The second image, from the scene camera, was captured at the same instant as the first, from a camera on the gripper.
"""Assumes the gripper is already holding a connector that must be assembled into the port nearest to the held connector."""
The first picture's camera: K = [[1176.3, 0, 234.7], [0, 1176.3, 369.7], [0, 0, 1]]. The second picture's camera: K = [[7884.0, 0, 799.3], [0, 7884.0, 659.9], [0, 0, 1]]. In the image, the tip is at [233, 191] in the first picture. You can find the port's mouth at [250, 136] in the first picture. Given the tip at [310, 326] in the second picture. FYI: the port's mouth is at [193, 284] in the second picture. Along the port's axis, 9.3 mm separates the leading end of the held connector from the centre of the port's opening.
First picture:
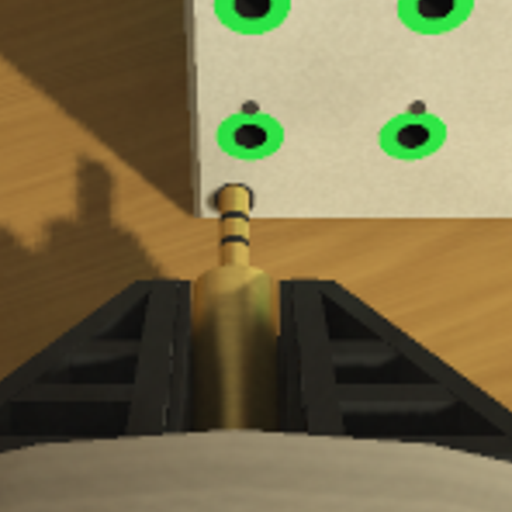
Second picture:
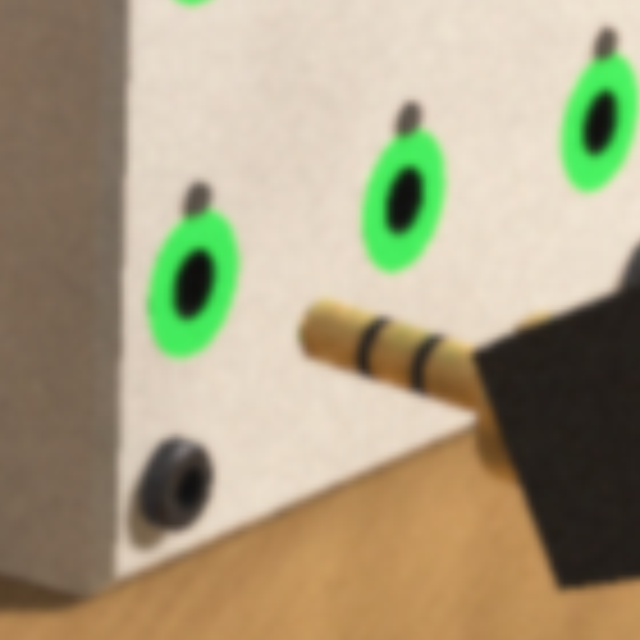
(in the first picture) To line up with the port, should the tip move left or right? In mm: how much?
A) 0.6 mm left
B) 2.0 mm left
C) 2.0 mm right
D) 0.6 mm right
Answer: C
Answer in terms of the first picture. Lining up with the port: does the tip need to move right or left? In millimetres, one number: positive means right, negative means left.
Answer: 2.0
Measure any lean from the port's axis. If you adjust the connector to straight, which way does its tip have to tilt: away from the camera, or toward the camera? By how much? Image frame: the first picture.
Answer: Away from the camera, 3 degrees
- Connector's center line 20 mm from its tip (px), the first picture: [234, 333]
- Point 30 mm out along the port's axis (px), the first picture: [252, 333]
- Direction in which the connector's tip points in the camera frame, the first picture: [-0.01, -0.86, 0.50]
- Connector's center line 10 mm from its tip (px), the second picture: [462, 375]
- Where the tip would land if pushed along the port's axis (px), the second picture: [171, 290]
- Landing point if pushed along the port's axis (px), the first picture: [233, 135]
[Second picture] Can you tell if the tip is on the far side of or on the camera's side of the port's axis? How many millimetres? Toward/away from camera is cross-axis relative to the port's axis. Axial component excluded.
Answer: 1.9 mm to the camera's side
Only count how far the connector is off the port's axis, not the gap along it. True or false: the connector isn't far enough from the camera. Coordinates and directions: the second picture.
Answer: True
